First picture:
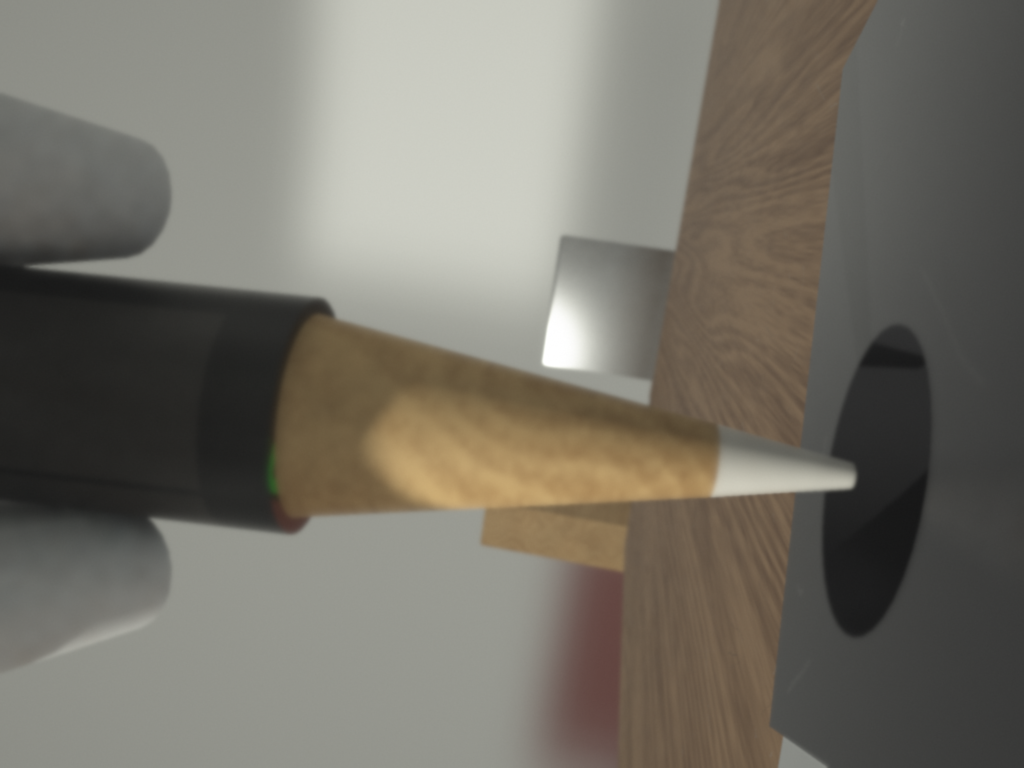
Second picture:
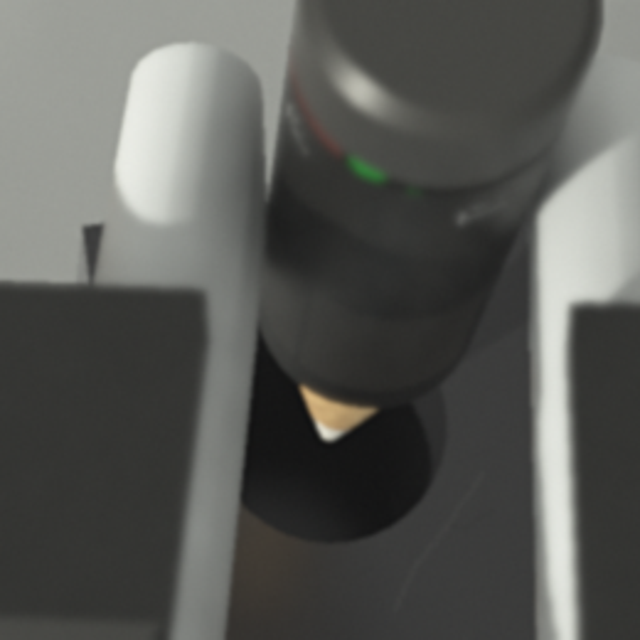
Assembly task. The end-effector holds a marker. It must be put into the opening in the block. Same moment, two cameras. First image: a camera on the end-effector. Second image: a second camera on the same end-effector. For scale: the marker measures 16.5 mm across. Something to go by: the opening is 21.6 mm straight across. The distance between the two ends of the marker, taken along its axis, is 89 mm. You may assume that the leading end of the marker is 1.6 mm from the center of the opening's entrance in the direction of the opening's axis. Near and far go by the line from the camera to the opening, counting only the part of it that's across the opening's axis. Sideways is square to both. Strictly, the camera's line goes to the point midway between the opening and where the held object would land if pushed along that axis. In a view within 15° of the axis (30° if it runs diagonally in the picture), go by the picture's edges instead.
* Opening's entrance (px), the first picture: (868, 478)
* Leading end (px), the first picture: (850, 475)
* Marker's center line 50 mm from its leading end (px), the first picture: (134, 395)
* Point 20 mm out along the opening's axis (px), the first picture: (582, 429)
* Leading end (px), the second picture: (330, 430)
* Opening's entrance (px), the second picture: (327, 417)
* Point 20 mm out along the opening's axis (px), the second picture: (360, 337)
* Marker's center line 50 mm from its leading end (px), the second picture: (384, 235)
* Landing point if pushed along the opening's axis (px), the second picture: (327, 436)
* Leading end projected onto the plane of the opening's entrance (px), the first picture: (875, 479)
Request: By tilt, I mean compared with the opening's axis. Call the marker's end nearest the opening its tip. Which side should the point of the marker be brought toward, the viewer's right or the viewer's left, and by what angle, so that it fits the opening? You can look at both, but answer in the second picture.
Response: The viewer's left, 1.9°
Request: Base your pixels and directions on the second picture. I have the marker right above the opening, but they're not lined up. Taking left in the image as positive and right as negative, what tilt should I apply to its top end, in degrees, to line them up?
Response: -1.9°
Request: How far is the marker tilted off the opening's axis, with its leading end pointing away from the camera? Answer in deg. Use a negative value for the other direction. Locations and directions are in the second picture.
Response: 4.2
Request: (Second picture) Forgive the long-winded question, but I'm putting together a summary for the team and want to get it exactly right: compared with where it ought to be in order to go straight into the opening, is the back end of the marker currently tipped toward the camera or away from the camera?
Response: Toward
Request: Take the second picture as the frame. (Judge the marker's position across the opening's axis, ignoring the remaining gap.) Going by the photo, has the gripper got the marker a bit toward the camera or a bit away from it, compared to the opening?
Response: A bit toward the camera, 1.5 mm.
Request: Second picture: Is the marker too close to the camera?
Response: Yes.
